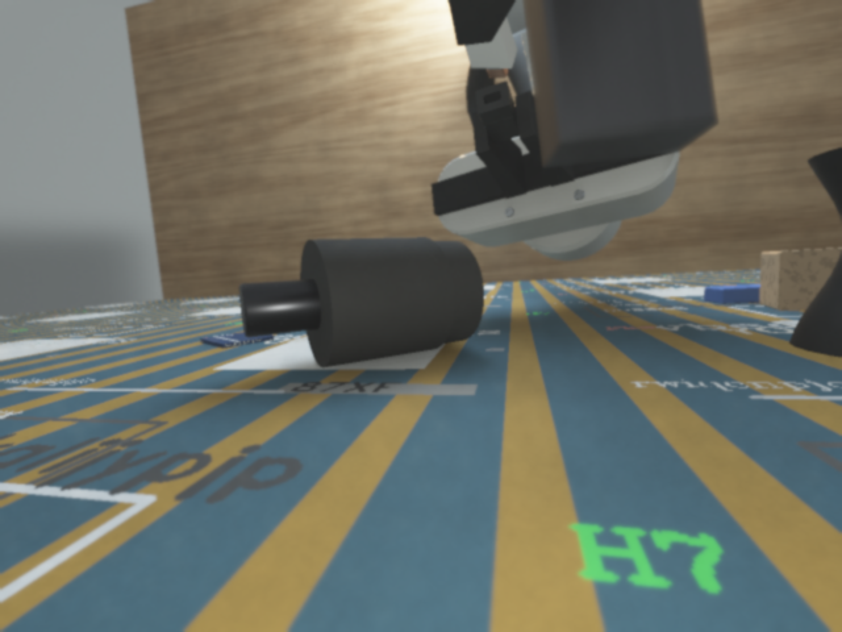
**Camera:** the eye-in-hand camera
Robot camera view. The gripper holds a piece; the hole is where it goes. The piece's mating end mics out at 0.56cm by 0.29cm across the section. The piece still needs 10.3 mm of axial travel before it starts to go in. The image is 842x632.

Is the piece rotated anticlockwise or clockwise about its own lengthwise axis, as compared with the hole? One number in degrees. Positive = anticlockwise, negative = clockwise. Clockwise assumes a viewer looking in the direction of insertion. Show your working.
Across its tip, its midline runs from [490, 73] to [507, 74]
Matched to the hole, that would run from [489, 77] to [507, 71]
So it's rolled about 22° clockwise
So: -22
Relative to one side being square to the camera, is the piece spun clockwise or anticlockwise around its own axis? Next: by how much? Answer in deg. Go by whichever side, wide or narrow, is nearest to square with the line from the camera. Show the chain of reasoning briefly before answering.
Across its tip, its midline runs from [490, 73] to [507, 74]
Square to the camera, that would run from [490, 78] to [507, 69]
So it's rolled about 33° clockwise
So: 33 degrees clockwise
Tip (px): [498, 74]
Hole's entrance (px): [492, 97]
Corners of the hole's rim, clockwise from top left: [483, 95], [500, 90], [501, 99], [484, 104]
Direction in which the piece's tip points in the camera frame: [0.39, 0.11, 0.91]
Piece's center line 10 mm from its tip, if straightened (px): [491, 53]
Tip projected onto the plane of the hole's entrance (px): [505, 92]
